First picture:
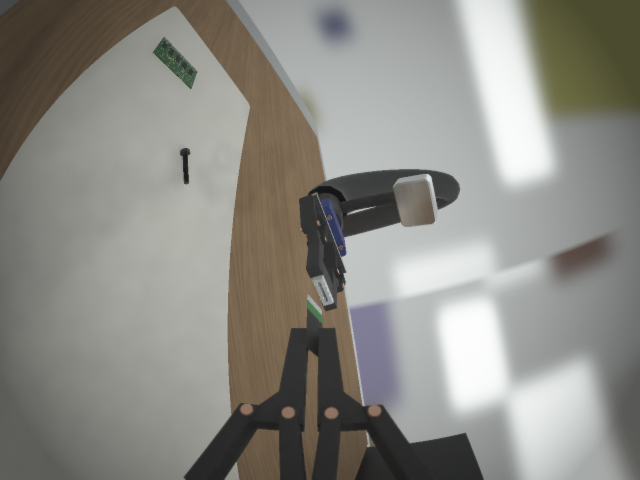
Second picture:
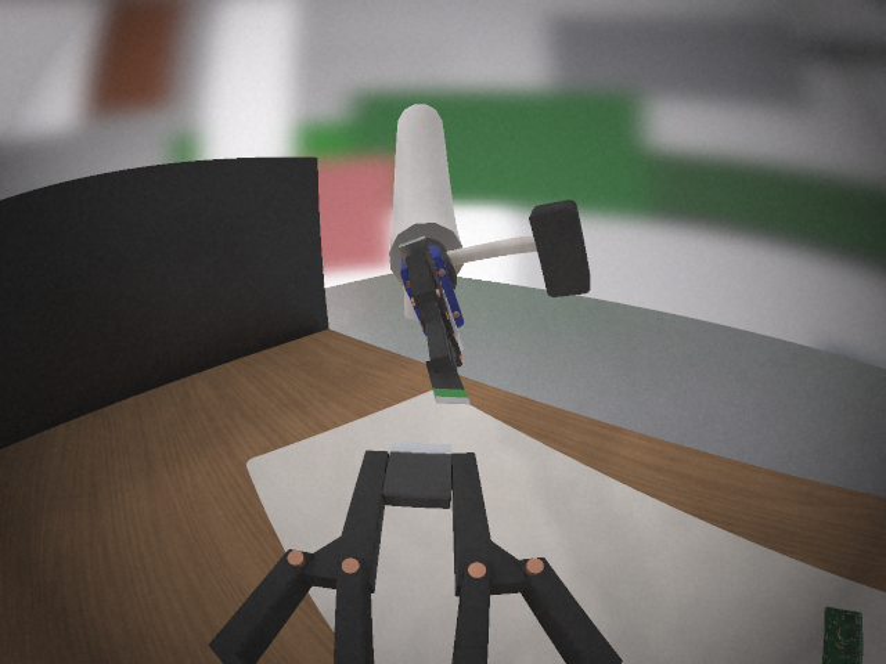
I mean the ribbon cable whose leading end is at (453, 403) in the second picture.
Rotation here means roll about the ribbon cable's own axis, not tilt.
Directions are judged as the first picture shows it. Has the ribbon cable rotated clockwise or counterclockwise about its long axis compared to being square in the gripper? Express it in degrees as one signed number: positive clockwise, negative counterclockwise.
-29
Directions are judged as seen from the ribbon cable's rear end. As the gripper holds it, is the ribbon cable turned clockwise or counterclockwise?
Counterclockwise
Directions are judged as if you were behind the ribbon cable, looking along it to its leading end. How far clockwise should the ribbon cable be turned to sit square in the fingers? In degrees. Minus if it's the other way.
29
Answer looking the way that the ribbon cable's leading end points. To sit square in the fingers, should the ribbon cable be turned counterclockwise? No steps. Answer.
No
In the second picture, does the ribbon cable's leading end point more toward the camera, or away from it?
Toward
